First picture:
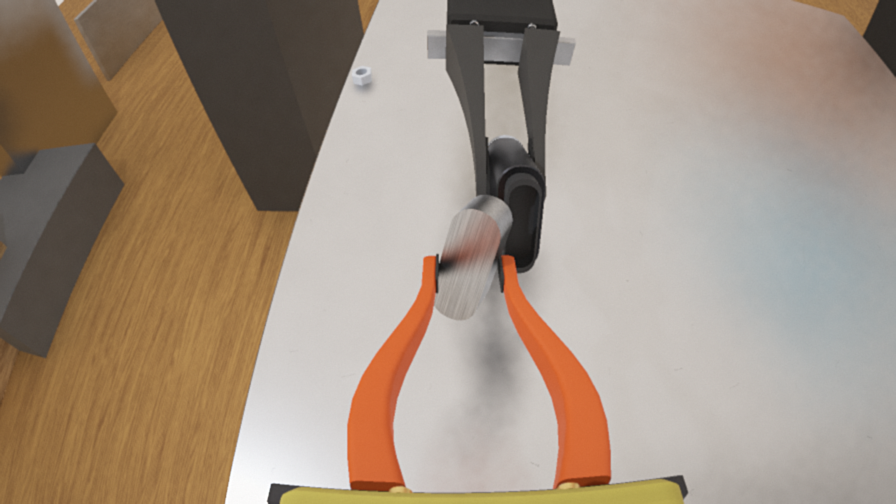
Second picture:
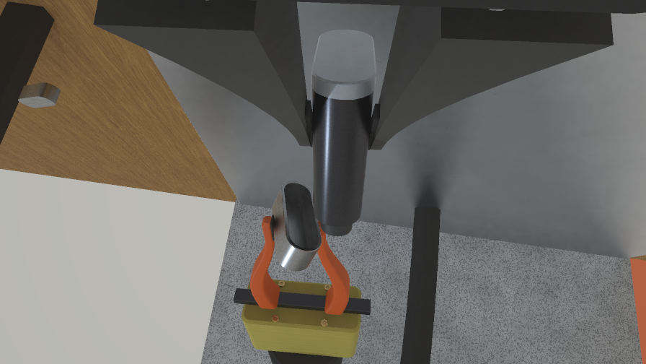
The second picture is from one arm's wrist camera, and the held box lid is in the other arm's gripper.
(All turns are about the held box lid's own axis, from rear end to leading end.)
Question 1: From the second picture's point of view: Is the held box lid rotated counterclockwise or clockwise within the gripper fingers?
counterclockwise

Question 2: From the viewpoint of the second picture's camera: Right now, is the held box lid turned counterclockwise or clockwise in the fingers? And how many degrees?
15° counterclockwise

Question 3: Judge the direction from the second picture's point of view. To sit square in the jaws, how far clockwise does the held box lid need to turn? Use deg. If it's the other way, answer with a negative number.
15
